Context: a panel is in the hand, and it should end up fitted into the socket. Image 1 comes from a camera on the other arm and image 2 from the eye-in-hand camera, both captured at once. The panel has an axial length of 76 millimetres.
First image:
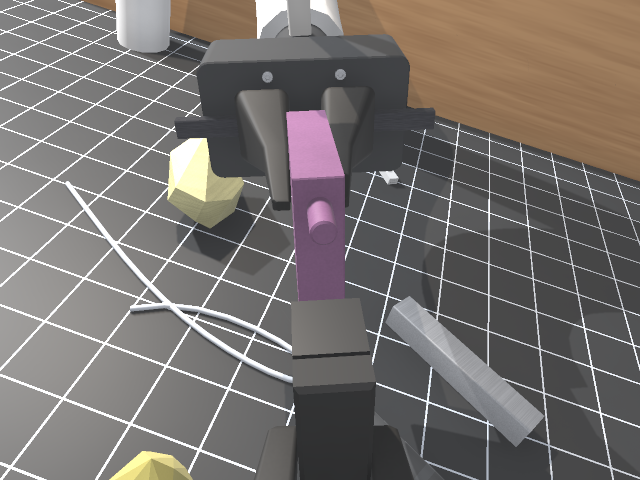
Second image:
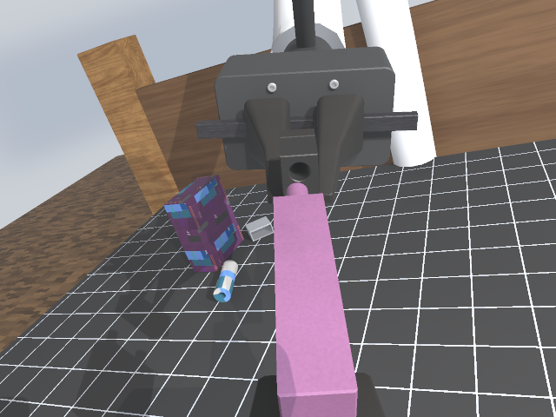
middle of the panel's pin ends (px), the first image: x=325, y=297
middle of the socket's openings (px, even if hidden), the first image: x=327, y=385
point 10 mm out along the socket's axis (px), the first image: x=324, y=354
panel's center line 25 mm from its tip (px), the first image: x=318, y=248
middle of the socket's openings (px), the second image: x=302, y=214
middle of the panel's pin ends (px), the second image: x=299, y=236
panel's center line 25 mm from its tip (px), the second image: x=304, y=289
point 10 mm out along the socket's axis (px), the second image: x=303, y=228
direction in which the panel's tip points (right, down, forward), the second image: [-0.02, -0.59, 0.80]
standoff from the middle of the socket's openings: 0.024 m
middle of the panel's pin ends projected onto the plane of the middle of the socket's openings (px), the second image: x=297, y=199
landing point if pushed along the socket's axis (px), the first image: x=332, y=363
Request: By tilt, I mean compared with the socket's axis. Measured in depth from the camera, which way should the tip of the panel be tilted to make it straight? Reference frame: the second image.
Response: Away from the camera
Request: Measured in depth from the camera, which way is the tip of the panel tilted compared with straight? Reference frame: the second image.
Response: Toward the camera
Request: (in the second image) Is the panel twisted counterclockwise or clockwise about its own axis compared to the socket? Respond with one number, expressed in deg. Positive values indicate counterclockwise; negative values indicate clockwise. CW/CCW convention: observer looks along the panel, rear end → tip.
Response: 0
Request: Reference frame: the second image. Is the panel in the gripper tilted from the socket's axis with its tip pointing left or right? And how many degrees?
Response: 1 degree left
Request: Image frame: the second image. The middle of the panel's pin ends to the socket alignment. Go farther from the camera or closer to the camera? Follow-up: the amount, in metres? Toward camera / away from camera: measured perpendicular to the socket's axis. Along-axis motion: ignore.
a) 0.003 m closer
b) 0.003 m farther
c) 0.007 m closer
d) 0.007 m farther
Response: d
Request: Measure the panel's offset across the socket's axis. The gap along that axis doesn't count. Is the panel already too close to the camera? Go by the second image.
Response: Yes
